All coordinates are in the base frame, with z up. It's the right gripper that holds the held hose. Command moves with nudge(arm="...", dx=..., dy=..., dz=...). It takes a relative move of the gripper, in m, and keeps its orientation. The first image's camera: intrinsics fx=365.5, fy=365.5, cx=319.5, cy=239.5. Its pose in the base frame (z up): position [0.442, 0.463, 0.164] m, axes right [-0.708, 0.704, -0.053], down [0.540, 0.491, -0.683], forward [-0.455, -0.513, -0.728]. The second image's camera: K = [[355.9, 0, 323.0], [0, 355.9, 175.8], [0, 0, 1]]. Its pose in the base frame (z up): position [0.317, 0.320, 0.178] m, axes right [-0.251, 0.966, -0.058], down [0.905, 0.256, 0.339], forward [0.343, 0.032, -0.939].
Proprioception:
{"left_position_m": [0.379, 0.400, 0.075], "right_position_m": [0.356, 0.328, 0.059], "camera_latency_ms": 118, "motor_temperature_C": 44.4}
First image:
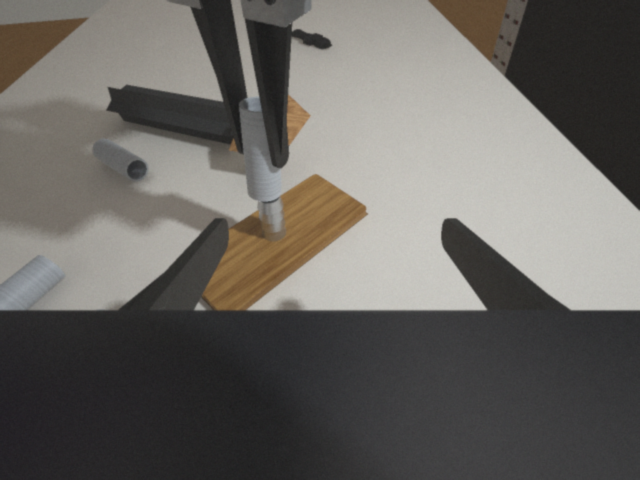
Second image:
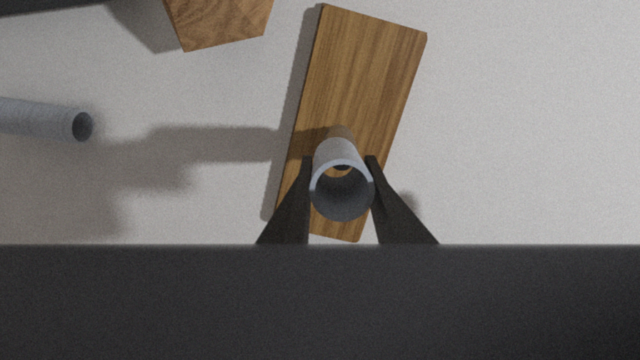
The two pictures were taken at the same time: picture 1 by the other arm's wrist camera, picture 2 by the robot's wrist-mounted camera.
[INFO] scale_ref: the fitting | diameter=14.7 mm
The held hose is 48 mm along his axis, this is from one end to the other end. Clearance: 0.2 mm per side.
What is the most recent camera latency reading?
118 ms
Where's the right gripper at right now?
[0.356, 0.328, 0.059]
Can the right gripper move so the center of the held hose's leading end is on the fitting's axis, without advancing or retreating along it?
nudge(arm="right", dx=-0.001, dy=0.003, dz=0.000)
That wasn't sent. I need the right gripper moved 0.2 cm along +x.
nudge(arm="right", dx=0.002, dy=0.000, dz=0.000)
